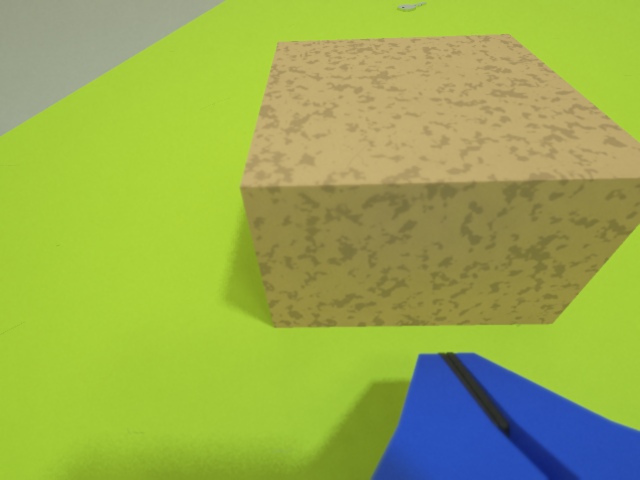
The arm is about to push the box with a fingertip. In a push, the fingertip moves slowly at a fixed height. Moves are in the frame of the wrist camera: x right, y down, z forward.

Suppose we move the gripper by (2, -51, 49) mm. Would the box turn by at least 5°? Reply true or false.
false
